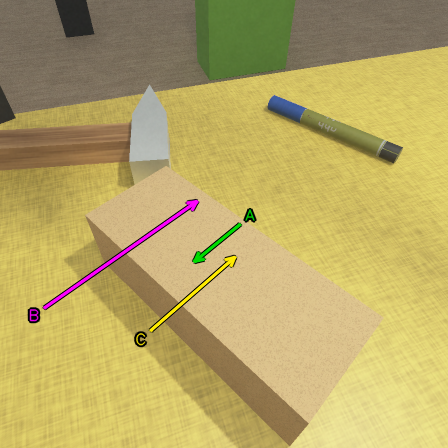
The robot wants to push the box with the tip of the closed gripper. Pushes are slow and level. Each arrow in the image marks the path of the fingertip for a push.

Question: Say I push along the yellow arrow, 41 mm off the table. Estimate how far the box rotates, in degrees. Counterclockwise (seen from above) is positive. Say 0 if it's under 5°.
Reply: 0
